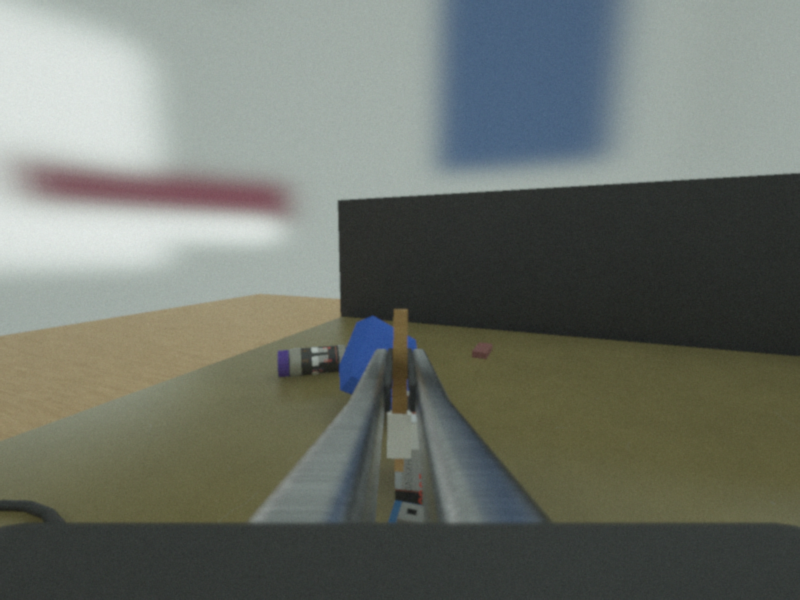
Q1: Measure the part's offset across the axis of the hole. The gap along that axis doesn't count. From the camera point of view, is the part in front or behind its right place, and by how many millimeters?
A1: Behind, 2.4 mm
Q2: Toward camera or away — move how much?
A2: 2.4 mm toward the camera.
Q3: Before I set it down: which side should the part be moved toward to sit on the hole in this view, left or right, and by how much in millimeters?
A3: Right, 5.7 millimeters
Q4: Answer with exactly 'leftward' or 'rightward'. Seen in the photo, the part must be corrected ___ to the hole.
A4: rightward
